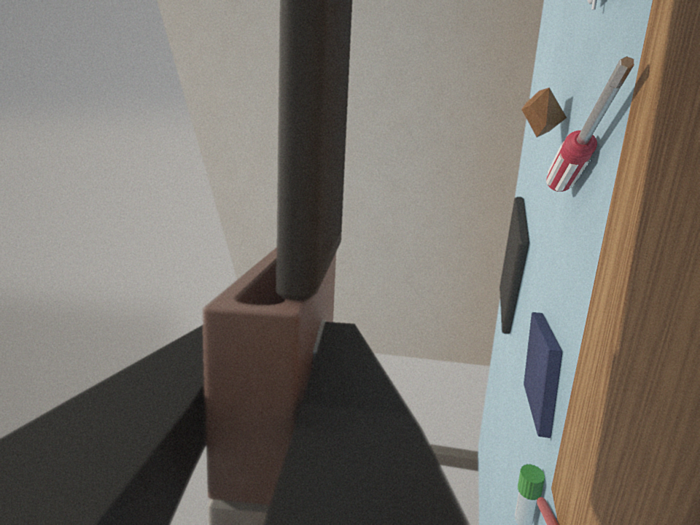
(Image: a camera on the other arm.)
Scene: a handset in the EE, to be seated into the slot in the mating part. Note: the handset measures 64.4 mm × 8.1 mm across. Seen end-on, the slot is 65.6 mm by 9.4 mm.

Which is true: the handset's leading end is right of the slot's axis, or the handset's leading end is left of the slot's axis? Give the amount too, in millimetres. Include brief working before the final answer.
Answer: Tip at (316, 264), slot at (289, 264)
Gap along the axis ≈ 0.2 mm
Pushed straight in, it lands at (316, 265)
Its miss has a component of 26.7 px right
Scale that way ≈ 3.83 px/mm
Offset = 26.7 / 3.83 = 7.0 mm
=> 7.0 mm right
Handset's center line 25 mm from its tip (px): (319, 168)
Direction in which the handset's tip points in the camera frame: [-0.05, 0.97, 0.23]
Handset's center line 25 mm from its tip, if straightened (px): (319, 168)
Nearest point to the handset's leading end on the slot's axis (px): (289, 264)
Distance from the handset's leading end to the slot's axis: 7.0 mm
